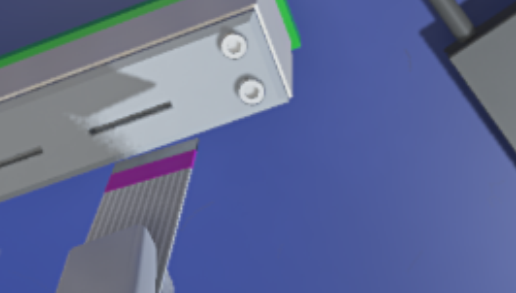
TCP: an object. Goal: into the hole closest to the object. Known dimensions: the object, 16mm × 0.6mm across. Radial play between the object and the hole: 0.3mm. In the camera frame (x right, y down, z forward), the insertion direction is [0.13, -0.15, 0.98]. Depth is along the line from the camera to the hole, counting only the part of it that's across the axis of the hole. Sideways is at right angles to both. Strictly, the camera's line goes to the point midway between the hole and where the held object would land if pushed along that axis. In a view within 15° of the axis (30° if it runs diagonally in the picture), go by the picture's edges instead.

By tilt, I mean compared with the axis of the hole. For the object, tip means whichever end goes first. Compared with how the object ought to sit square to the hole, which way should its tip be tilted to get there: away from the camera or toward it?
Away from the camera

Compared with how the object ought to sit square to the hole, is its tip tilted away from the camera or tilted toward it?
Toward it

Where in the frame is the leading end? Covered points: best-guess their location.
(157, 151)

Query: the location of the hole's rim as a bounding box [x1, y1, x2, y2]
[88, 101, 171, 136]

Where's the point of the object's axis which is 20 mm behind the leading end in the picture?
(136, 214)

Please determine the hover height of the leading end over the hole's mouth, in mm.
12.9 mm

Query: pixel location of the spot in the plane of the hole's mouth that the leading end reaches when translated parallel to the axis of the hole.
(165, 132)

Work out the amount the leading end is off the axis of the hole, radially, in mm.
7.2 mm
